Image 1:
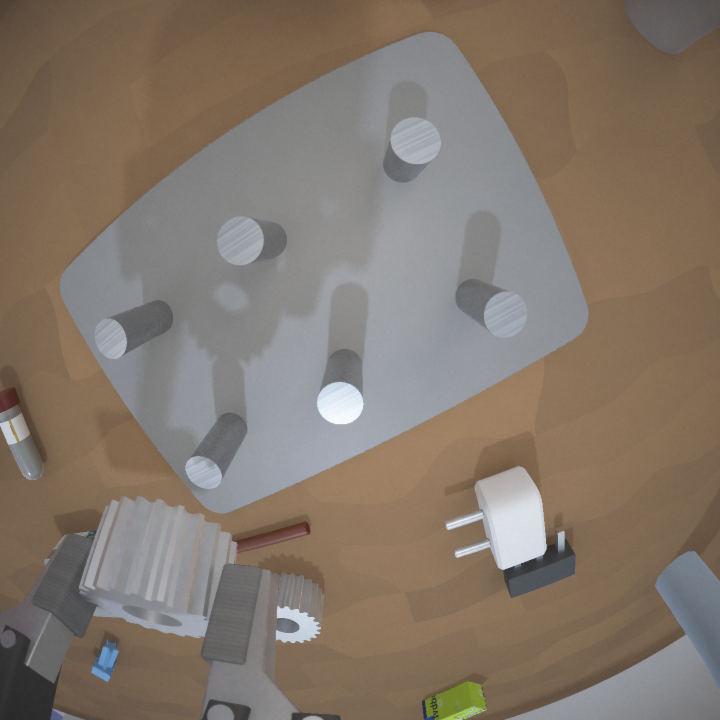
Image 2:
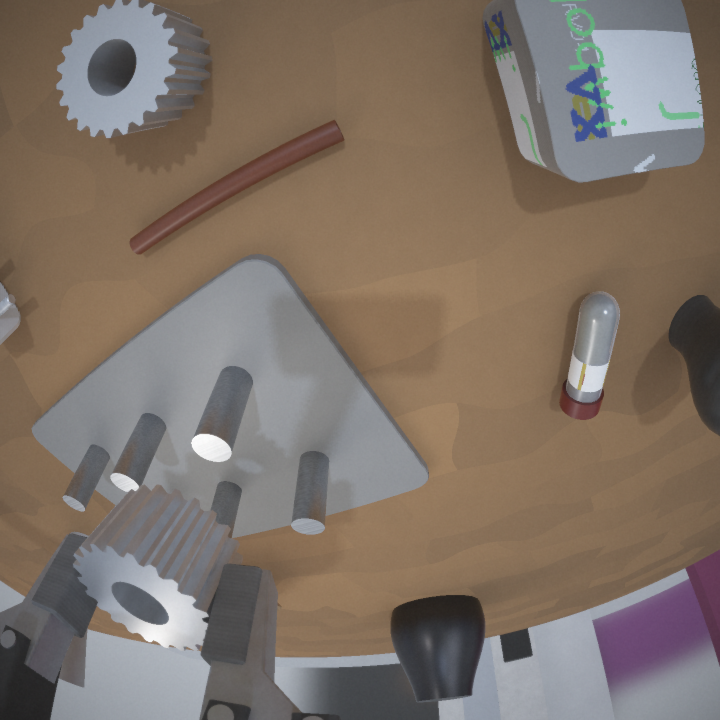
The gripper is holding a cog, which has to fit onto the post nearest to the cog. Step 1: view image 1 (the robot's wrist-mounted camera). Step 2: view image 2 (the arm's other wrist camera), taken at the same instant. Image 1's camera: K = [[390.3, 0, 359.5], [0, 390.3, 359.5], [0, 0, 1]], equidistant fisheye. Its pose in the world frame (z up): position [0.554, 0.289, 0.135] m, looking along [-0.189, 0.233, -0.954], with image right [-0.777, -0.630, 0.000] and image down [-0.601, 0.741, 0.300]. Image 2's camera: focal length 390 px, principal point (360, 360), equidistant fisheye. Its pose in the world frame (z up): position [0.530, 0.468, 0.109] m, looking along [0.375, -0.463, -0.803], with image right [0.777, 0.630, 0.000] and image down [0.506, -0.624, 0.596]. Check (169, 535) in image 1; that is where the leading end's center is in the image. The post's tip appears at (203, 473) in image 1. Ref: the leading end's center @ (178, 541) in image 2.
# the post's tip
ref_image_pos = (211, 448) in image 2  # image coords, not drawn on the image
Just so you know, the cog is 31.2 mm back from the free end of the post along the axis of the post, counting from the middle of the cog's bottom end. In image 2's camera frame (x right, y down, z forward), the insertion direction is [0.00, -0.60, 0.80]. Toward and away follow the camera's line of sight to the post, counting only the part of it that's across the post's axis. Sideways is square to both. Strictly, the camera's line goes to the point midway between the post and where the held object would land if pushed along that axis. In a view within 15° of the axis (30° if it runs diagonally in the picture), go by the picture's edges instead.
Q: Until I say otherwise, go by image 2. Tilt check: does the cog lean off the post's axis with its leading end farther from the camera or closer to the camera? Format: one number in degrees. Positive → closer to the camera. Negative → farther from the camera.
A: -16

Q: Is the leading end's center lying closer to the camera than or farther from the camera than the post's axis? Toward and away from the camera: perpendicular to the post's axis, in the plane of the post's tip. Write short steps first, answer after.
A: Image 2: leading end at (178, 541), post at (211, 448)
Image 1: leading end at (169, 535), post at (203, 473)
Let g be the gap along the axis, d the offset away from image 2's camera, and s the offset to the right in image 2
s ≈ -1.1 mm
In image 2 it looks 26.2 mm out along the axis: 0.8 g + 0.59 d = 26.2
In image 1 it looks 18.8 mm out along the axis: 0.65 g - 0.75 d + 0.11 s = 18.8
Solving: g = 31.3 mm, d = 1.9 mm
Answer: farther

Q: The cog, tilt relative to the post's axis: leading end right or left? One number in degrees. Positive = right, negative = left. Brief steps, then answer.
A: Leading end at (178, 541)
20 mm back along its center line: (144, 596)
If it were straight, that would be at (159, 611)
The difference has a component of 17.7 px left
At about 4.38 px/mm, that's 17.7 / 4.38 = 4.0 mm
Its rear end leans asin(4.0 / 20) = 12° that way, so its leading end points right
Answer: 12

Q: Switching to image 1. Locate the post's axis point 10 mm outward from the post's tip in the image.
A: (192, 491)

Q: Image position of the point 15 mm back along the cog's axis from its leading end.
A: (157, 588)

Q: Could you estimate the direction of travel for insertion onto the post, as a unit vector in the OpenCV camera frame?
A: [0.00, -0.30, 0.95]

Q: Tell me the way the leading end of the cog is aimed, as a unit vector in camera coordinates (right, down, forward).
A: [-0.05, -0.60, 0.80]

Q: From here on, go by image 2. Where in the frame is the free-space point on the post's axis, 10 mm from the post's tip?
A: (202, 474)

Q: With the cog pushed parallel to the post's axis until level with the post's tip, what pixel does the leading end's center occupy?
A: (206, 450)

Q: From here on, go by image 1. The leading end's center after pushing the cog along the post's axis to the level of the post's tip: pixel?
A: (207, 470)

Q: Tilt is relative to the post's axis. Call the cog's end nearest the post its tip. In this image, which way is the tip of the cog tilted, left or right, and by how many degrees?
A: Left, 14 degrees

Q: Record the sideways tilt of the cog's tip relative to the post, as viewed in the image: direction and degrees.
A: Left, 14°

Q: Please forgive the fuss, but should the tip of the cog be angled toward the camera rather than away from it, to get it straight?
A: No

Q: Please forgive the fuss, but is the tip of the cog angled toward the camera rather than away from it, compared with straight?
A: Yes
